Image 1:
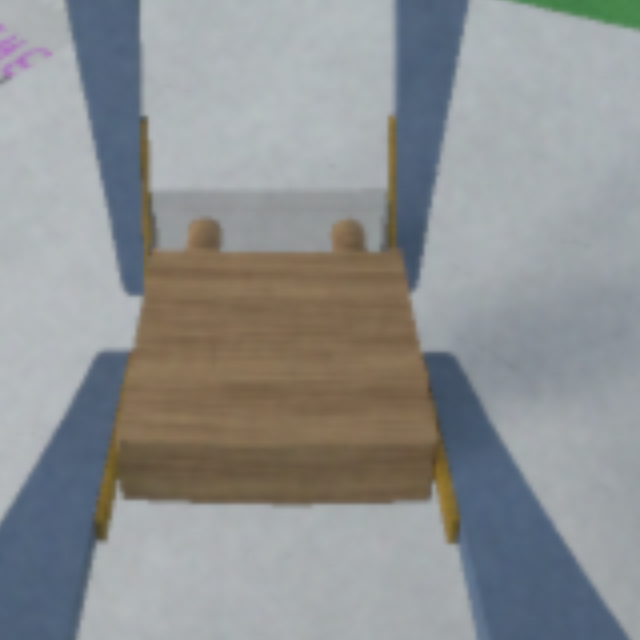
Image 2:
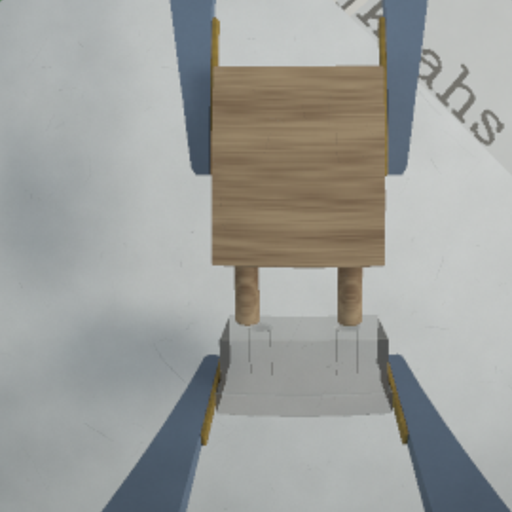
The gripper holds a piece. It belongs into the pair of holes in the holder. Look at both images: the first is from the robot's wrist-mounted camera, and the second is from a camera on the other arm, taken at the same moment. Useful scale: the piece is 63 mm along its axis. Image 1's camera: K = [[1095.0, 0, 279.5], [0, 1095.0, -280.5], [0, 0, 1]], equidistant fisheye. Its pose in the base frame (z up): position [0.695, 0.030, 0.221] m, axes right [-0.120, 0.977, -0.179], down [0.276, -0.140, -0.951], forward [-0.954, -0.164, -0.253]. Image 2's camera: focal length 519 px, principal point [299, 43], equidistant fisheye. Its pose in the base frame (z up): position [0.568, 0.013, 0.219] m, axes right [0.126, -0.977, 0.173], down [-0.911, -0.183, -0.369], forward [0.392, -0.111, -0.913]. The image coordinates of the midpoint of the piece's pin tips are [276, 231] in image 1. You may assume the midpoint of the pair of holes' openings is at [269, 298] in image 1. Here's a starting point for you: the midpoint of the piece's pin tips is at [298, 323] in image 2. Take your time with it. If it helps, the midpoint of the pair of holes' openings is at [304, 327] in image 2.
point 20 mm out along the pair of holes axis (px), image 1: [268, 358]
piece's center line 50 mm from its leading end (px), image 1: [276, 412]
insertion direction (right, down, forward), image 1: [0.00, -0.05, 1.00]
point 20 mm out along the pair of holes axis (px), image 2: [304, 262]
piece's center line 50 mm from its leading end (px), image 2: [298, 123]
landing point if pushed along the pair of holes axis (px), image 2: [298, 355]
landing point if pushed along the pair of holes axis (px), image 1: [276, 208]
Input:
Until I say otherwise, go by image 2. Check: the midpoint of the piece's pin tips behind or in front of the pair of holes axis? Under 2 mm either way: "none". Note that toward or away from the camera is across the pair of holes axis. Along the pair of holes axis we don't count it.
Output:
in front
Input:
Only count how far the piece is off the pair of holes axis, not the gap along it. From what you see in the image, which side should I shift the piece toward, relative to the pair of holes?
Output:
The right
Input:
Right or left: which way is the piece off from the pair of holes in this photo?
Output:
It's off to the left.
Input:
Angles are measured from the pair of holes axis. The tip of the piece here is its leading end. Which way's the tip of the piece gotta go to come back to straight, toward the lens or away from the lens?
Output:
Away
